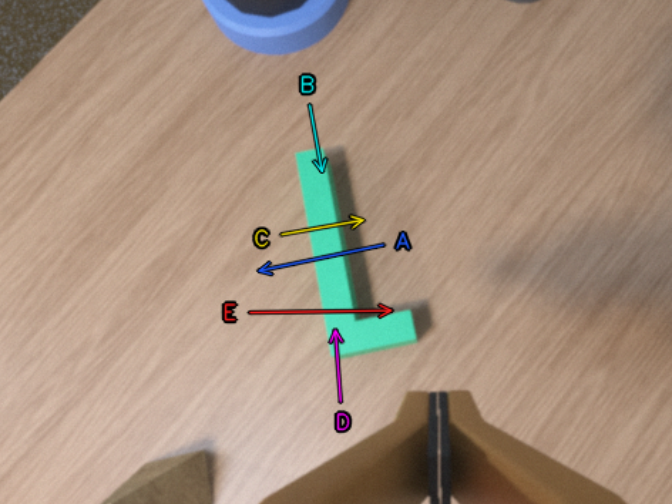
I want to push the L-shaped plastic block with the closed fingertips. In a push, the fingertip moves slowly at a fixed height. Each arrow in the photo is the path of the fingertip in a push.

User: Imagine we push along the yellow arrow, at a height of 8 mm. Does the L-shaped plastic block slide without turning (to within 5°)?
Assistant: No.
